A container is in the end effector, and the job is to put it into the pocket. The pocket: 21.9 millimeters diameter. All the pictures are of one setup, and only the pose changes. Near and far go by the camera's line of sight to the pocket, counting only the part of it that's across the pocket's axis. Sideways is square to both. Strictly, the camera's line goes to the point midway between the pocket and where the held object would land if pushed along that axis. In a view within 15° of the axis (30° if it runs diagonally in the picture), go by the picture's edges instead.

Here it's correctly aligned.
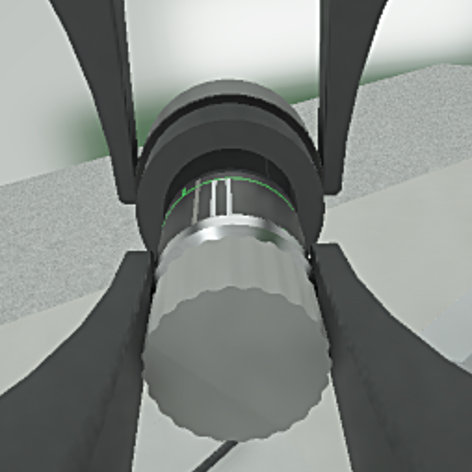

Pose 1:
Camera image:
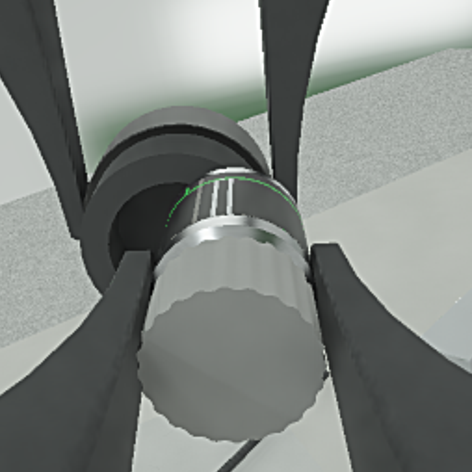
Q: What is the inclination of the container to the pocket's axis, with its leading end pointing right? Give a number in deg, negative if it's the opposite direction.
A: 2

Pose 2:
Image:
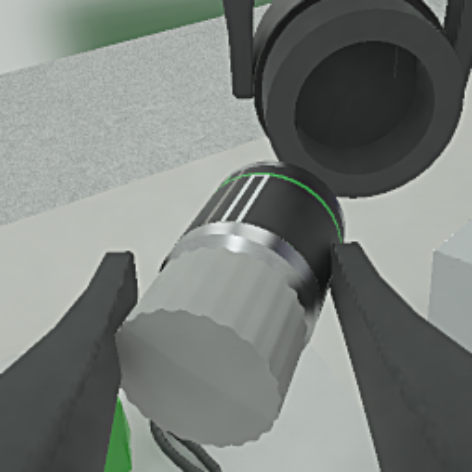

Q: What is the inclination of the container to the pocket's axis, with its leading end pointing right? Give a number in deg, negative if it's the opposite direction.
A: 18

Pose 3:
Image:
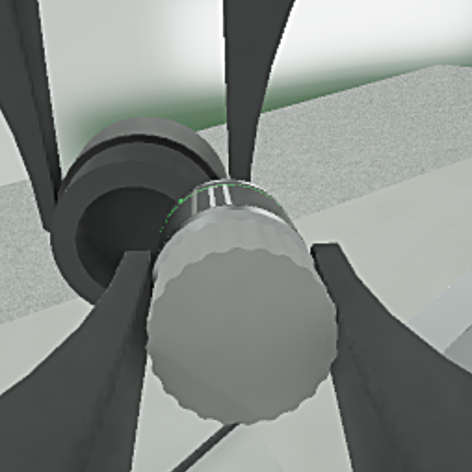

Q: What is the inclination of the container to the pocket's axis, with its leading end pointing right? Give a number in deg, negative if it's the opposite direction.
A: -1

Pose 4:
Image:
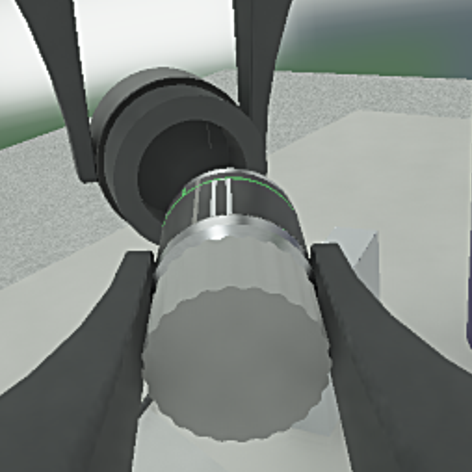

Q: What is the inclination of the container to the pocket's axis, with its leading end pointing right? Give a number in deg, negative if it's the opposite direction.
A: 18

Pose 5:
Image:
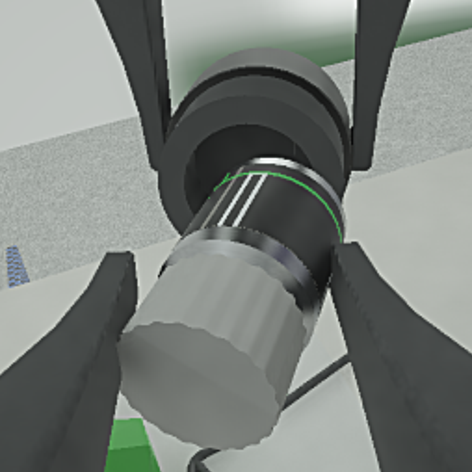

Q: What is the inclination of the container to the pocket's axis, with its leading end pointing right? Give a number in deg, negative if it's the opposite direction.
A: 10

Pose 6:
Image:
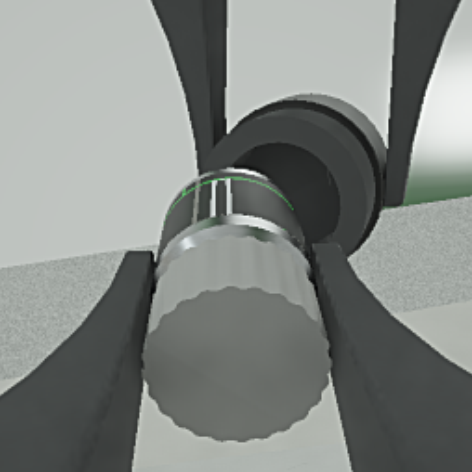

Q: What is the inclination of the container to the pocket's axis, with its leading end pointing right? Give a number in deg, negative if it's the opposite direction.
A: -20

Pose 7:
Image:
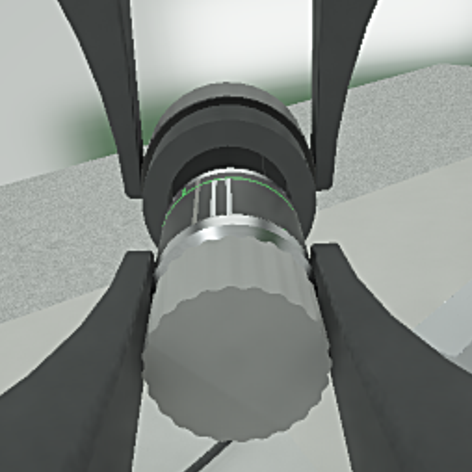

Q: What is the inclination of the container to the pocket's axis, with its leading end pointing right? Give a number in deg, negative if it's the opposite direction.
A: 0
